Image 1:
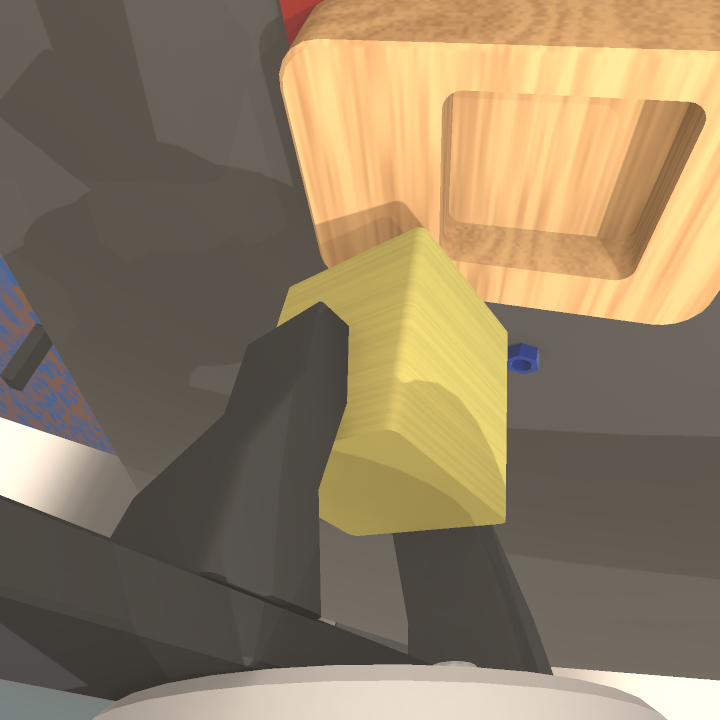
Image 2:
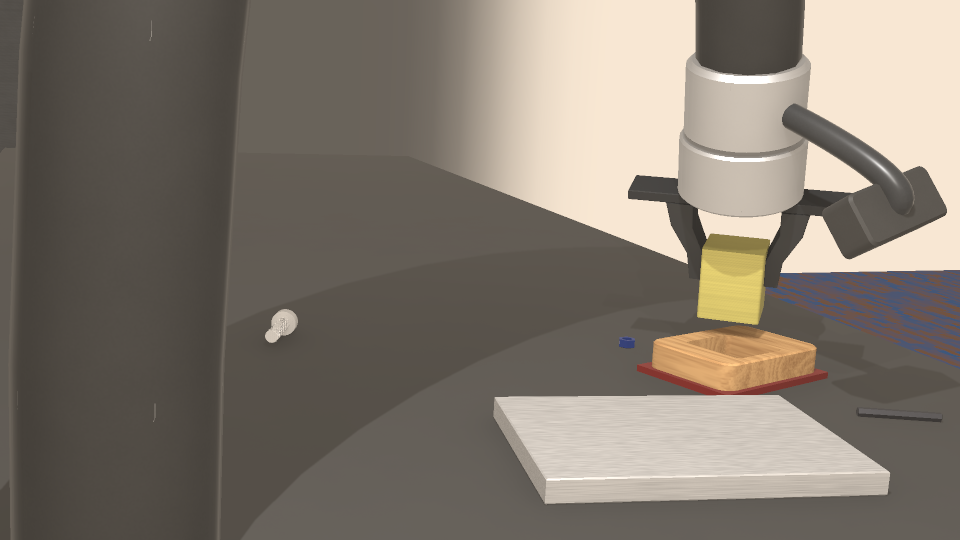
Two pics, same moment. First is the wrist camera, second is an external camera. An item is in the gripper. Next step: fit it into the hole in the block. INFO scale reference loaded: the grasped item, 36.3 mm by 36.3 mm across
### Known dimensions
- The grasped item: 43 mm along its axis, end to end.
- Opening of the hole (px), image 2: (733, 345)
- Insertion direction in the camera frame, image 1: [0.26, -0.83, 0.49]
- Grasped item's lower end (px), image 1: (398, 312)
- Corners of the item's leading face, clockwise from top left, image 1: (285, 289), (422, 224), (510, 335), (380, 374)
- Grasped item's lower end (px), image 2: (730, 311)
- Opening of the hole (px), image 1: (547, 197)

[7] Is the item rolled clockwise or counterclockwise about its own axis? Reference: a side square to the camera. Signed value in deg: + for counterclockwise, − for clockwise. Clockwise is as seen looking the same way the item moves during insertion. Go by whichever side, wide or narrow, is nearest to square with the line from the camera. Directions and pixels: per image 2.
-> -5
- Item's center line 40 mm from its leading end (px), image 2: (736, 248)
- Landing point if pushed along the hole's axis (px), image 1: (410, 270)

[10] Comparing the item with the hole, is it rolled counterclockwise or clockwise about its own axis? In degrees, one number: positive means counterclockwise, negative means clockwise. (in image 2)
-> 33

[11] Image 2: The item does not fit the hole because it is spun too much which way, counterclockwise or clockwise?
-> counterclockwise

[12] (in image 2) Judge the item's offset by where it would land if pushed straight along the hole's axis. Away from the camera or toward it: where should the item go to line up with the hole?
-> Toward it

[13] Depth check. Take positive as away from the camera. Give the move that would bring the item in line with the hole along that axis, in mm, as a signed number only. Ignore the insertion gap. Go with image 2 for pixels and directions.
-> -36.4

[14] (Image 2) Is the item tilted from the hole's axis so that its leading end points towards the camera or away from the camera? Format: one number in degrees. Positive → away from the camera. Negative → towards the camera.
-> 7

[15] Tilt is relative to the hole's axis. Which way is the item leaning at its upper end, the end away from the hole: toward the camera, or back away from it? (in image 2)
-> Toward the camera
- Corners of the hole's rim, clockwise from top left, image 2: (684, 342), (728, 334), (783, 349), (739, 358)
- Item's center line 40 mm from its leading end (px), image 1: (370, 478)
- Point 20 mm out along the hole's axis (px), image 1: (536, 279)
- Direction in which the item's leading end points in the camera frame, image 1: [0.16, -0.80, 0.57]
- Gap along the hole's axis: 12.4 mm
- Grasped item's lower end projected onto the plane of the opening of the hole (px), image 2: (728, 331)
